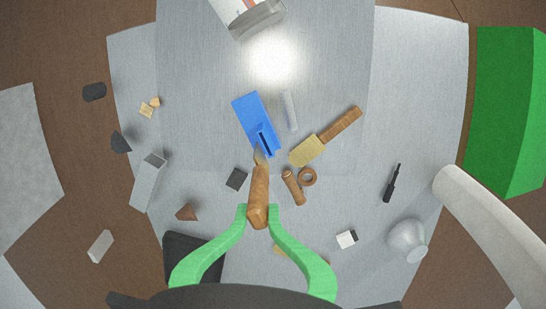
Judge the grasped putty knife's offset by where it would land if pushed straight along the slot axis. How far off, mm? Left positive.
2 mm

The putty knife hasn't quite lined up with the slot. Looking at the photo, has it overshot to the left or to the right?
It has overshot to the left.

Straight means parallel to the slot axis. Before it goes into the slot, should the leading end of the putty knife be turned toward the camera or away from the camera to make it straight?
toward

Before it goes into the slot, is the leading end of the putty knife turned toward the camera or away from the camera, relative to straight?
away

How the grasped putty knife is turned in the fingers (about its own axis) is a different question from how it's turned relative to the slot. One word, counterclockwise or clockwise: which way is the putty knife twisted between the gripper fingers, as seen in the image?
counterclockwise

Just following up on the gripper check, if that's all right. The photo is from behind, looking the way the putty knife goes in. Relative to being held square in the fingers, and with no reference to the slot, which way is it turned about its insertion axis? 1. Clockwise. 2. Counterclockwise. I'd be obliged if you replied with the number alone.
2
